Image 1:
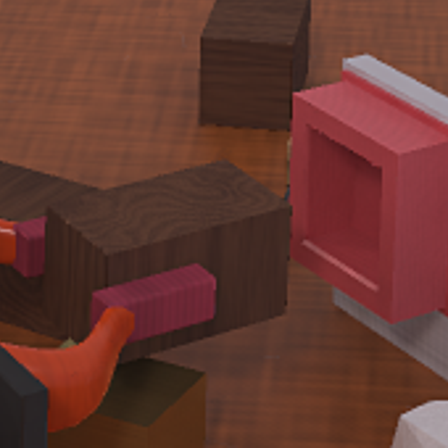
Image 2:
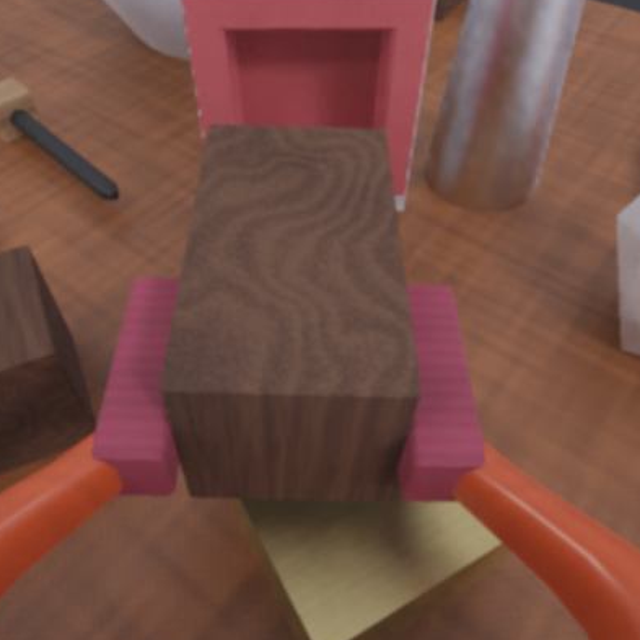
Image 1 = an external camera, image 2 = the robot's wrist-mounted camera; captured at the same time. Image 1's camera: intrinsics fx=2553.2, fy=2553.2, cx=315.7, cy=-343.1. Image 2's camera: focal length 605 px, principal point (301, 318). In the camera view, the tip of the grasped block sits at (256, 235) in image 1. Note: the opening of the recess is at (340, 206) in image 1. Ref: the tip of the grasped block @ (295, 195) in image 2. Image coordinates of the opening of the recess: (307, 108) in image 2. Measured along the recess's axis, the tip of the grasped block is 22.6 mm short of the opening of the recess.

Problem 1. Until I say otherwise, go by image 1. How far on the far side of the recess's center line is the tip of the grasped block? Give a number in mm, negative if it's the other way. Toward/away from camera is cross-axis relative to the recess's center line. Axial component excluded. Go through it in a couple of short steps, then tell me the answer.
Image 1: leading end at (256, 235), recess at (340, 206)
Image 2: leading end at (295, 195), recess at (307, 108)
Let g be the gap along the axis, d the offset away from image 1's camera, and s the offset downward in image 1
s ≈ 1.3 mm
In image 1 it looks 20.6 mm out along the axis: 0.84 g + 0.55 d = 20.6
In image 2 it looks -2.0 mm across the axis (right is positive): -0.86 d + 0.5 s = -2.0
Solving: g = 22.5 mm, d = 3.1 mm
Answer: 3.1
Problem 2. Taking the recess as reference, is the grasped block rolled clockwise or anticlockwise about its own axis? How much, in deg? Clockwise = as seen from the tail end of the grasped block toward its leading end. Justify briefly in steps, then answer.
Across its leading end, its midline runs from (253, 288) to (259, 181)
Matched to the recess, that would run from (254, 289) to (258, 180)
So it's rolled about 2° clockwise
Answer: 2° clockwise
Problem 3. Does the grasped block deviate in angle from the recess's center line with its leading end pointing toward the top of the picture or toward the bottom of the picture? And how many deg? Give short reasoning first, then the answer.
Leading end at (256, 235)
30 mm back along its center line: (146, 265)
If it were straight, that would be at (146, 265)
The difference has a component of 0.0 px toward the top of the picture
At about 4.55 px/mm, that's 0.0 / 4.55 = 0.0 mm
Its tail end leans asin(0.0 / 30) = 0° that way
Answer: 0°
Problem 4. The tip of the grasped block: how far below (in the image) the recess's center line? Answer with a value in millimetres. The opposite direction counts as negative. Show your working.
Leading end at (256, 235), recess at (340, 206)
Gap along the axis ≈ 22.6 mm
Pushed straight in, it lands at (335, 213)
Its miss has a component of 5.7 px toward the bottom of the picture
Scale that way ≈ 4.33 px/mm
Offset = 5.7 / 4.33 = 1.3 mm
Answer: 1.3
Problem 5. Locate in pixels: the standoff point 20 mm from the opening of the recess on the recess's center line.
(270, 225)
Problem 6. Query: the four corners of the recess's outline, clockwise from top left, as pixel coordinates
(307, 127), (380, 170), (375, 287), (303, 240)
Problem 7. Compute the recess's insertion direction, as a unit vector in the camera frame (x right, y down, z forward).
[0.81, -0.10, 0.57]
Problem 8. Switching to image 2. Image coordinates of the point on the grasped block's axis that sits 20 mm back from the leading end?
(293, 280)
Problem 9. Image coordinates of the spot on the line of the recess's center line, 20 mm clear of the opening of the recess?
(307, 173)
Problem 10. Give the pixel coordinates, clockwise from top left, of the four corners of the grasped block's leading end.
(209, 122), (385, 128), (366, 254), (222, 250)
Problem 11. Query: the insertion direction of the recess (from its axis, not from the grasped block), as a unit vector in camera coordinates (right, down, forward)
[0.01, -0.77, 0.64]
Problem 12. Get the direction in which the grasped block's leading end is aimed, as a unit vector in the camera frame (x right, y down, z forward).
[0.01, -0.77, 0.64]
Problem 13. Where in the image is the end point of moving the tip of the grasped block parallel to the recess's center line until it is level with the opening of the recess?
(297, 121)
